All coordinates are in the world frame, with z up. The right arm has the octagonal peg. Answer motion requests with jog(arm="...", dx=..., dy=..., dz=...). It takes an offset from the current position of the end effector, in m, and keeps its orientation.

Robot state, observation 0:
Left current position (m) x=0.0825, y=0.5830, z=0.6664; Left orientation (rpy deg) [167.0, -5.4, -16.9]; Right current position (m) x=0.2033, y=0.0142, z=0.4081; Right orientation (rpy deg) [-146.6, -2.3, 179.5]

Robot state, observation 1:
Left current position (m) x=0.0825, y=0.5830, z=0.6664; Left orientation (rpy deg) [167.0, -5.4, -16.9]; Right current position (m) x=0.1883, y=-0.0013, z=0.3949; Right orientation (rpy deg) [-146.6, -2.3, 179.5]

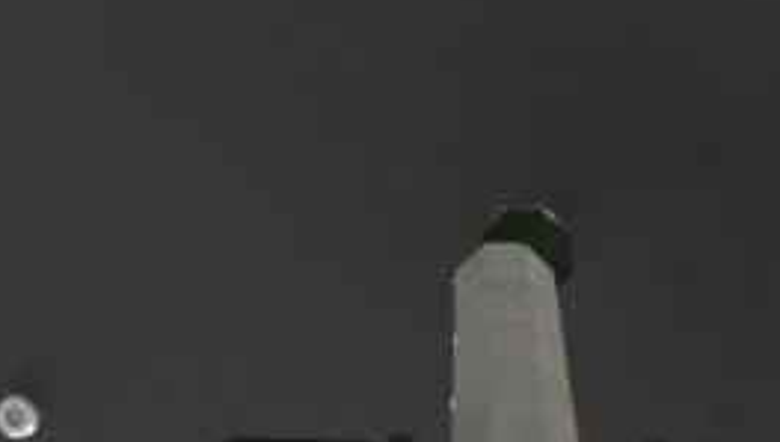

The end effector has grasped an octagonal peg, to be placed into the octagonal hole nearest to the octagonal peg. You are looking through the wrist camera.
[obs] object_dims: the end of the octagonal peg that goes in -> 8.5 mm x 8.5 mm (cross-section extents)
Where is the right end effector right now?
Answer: x=0.1883, y=-0.0013, z=0.3949
